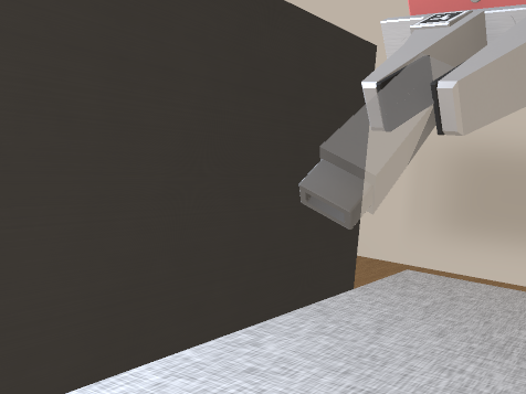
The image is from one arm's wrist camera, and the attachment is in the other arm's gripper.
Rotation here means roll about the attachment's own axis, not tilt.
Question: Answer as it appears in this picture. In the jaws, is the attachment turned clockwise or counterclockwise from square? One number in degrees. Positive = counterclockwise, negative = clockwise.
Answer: -26
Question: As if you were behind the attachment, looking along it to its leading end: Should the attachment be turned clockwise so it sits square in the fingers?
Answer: yes
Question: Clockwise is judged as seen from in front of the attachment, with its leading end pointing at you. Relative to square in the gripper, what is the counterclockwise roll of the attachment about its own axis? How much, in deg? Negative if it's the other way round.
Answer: -26
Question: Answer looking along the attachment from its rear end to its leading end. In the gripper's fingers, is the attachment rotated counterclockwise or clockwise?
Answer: counterclockwise
